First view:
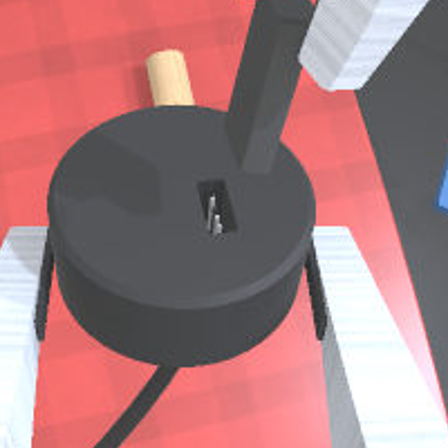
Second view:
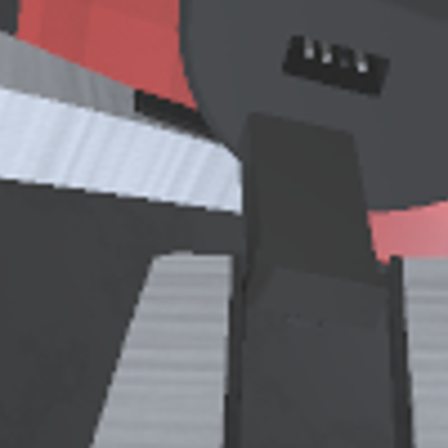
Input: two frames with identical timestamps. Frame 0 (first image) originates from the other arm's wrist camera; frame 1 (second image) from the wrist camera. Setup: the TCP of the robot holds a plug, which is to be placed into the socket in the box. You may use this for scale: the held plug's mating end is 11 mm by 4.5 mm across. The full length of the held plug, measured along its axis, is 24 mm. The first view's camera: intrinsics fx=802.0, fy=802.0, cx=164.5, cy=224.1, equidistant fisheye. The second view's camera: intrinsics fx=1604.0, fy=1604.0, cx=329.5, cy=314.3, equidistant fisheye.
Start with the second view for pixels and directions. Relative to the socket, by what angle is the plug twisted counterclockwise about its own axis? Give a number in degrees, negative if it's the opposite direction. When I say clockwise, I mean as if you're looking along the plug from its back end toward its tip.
-1.2
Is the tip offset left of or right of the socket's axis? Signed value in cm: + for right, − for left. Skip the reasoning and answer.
-0.49
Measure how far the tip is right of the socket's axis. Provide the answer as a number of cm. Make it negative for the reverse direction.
-0.49
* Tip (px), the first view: x=245, y=149
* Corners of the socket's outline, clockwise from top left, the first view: x=195, y=181, x=224, y=178, x=238, y=231, x=209, y=234
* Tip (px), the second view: x=295, y=138
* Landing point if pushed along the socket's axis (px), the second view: x=292, y=73
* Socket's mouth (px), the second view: x=336, y=66
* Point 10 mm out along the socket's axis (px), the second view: x=340, y=102
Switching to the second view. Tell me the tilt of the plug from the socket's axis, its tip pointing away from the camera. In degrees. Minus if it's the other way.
-10.5
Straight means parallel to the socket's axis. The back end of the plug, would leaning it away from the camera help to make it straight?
No
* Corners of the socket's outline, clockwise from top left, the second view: x=292, y=33, x=392, y=59, x=379, y=98, x=280, y=72
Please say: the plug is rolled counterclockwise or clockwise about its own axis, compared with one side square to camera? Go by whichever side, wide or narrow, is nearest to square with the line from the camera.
Clockwise
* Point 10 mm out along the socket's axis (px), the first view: x=221, y=162
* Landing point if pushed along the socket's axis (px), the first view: x=235, y=225
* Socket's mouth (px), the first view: x=216, y=205
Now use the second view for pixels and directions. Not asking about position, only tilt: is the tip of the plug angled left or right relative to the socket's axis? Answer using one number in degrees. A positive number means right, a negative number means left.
-2.0
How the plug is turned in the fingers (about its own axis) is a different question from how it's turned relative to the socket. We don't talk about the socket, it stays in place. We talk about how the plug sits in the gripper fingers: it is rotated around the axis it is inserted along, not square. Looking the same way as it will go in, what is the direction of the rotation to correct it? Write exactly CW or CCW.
CCW
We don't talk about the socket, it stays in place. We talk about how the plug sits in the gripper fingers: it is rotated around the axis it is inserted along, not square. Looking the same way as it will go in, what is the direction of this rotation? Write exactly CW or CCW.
CW
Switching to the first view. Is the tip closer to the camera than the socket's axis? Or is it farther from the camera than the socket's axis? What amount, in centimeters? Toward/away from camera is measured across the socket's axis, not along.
0.36 cm closer
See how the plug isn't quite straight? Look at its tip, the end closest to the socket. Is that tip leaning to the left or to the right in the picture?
Left
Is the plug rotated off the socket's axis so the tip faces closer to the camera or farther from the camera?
Closer
